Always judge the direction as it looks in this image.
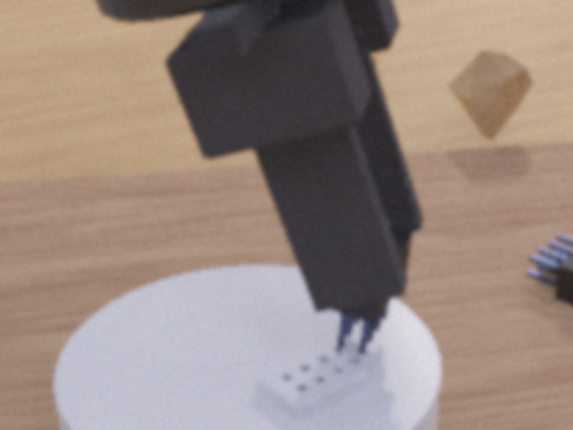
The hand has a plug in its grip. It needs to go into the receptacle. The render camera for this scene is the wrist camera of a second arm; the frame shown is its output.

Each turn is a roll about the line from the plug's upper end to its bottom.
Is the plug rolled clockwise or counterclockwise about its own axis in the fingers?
Clockwise
